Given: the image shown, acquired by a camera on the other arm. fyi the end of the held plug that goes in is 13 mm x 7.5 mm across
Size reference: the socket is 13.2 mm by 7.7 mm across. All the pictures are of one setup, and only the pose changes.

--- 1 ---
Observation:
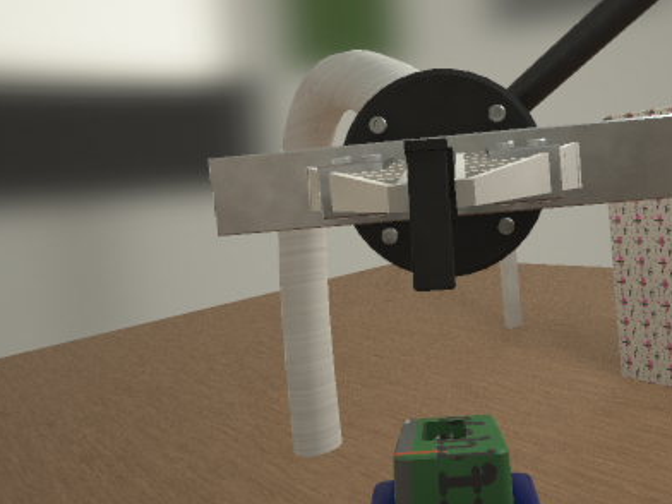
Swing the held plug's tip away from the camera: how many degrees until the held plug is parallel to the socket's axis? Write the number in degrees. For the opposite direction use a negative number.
0

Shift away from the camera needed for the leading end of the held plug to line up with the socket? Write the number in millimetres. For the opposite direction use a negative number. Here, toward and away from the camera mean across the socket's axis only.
0.0

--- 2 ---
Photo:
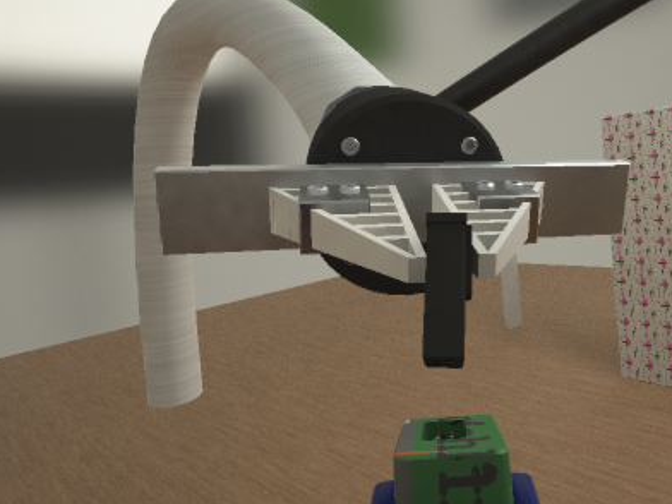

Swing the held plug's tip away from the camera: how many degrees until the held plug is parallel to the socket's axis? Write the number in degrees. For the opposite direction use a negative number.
14

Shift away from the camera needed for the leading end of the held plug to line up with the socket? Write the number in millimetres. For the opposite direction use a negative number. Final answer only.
-1.3

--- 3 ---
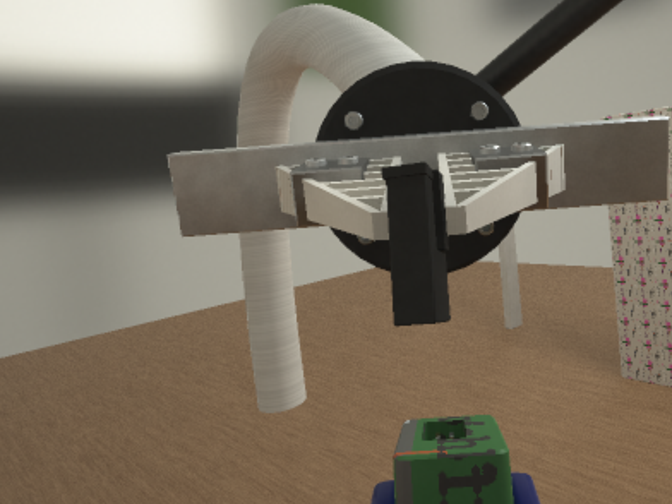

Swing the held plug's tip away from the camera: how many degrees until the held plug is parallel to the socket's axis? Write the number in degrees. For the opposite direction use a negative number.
1

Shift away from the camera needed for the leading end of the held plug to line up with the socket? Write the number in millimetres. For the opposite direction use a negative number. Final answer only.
4.8
